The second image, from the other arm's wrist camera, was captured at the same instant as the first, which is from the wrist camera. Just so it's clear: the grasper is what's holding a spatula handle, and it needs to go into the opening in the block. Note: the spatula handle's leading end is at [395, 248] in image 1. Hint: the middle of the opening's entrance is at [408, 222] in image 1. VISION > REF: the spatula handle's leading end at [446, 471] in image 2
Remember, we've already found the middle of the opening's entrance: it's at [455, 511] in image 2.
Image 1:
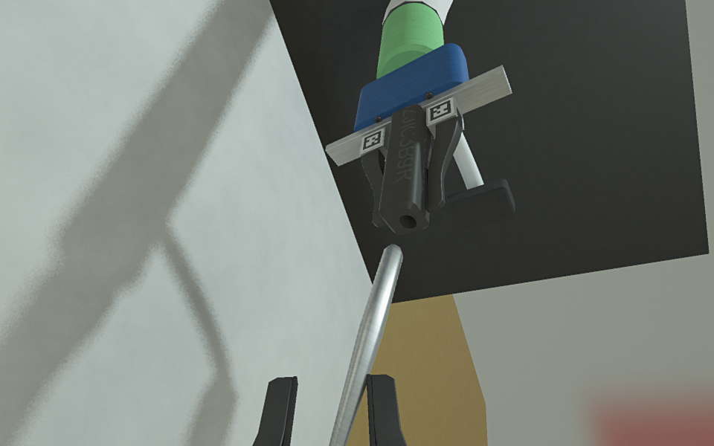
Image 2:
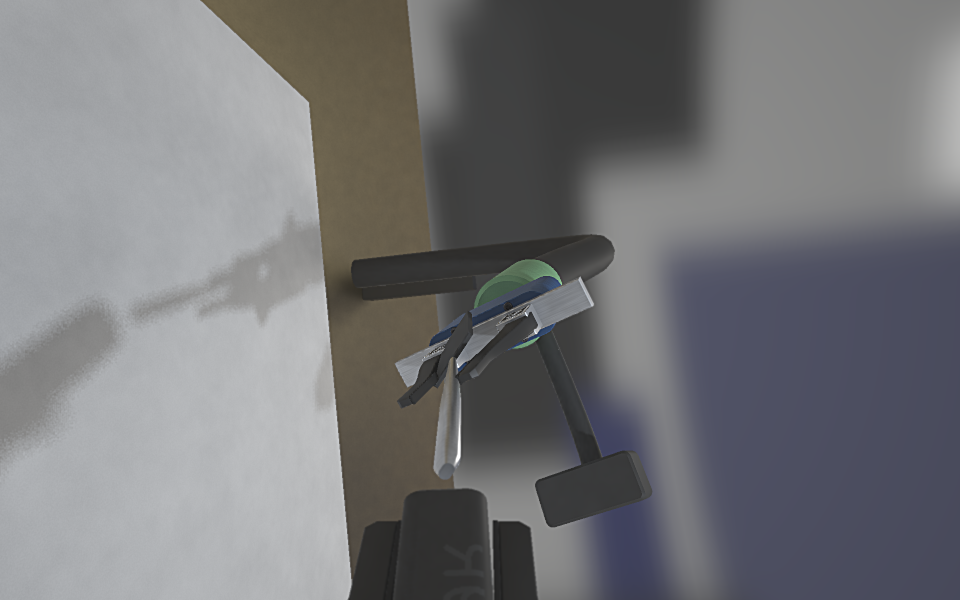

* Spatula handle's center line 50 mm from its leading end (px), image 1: [367, 343]
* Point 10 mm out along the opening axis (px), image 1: [406, 239]
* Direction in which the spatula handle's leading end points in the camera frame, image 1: [0.26, -0.60, 0.76]
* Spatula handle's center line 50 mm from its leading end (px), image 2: [450, 397]
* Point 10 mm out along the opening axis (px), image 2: [455, 479]
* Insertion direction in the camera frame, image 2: [0.04, 0.47, -0.88]
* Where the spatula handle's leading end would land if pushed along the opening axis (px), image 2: [445, 526]
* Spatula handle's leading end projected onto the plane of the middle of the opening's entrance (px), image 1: [398, 216]

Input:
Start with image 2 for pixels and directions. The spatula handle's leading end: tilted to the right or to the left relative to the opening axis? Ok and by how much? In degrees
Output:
Left, 1.0°

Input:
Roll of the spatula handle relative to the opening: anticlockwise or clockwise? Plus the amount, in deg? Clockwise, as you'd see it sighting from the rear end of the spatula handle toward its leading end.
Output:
Anticlockwise, 33.0°

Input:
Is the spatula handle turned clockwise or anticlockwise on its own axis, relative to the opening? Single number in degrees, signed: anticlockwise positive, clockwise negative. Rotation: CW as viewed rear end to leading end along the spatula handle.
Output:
33.0

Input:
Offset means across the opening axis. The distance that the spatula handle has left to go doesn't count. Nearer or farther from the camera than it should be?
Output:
farther

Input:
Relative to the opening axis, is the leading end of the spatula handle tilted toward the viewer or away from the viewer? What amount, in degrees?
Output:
Toward, 14.9°

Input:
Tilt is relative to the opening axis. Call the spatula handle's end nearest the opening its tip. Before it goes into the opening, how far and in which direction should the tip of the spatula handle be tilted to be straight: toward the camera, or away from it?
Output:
14.9° away from the camera

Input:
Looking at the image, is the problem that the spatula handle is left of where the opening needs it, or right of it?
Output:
It's left of it.

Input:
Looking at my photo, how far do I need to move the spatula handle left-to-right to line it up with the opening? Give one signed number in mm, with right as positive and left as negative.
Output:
+2 mm

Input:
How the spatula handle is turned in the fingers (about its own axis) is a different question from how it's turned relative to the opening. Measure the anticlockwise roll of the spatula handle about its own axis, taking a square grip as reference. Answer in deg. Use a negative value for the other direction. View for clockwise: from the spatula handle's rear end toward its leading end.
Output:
-27.7
